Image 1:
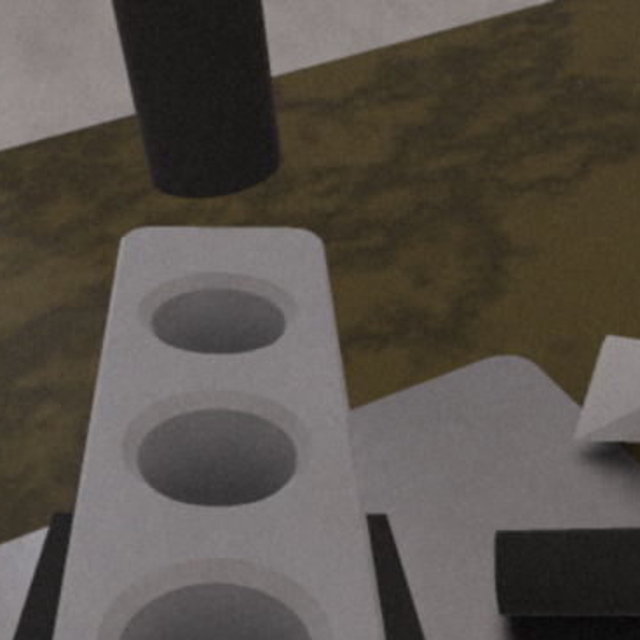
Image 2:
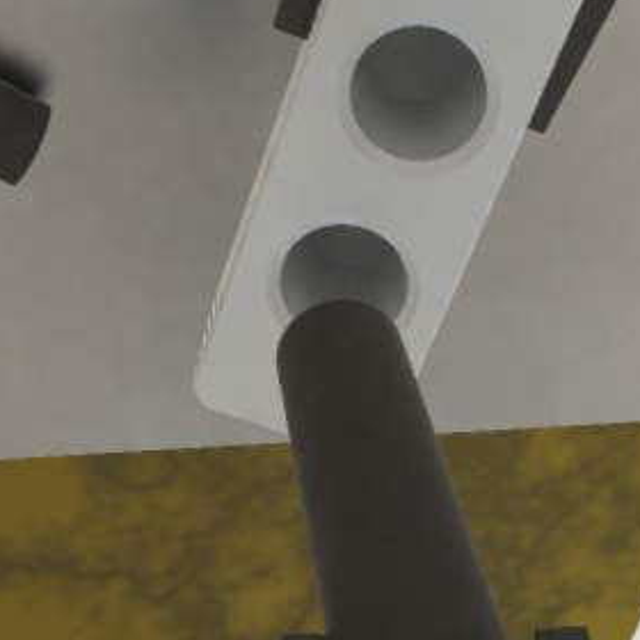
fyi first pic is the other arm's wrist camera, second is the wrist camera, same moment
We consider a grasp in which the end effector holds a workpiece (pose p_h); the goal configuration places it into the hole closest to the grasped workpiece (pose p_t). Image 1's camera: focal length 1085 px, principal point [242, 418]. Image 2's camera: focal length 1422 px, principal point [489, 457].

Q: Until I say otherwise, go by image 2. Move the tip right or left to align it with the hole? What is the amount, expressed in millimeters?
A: 0.6 mm left
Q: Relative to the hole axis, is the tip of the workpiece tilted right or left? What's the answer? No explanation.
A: left
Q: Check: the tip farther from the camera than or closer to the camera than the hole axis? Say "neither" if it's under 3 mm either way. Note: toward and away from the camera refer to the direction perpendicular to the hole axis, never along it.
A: neither
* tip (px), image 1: [215, 165]
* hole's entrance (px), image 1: [218, 310]
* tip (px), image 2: [340, 357]
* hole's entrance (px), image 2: [343, 289]
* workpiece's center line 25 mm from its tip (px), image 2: [363, 441]
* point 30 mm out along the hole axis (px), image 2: [335, 374]
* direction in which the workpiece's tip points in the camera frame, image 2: [-0.21, -0.52, 0.83]
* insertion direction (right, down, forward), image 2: [-0.05, -0.52, 0.85]
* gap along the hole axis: 24.5 mm
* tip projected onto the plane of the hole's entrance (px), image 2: [346, 289]
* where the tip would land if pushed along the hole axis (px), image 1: [215, 311]
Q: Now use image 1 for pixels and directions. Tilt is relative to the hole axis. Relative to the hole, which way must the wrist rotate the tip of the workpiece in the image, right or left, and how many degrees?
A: Left, 9 degrees
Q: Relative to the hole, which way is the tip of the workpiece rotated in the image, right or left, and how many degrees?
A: Right, 9 degrees
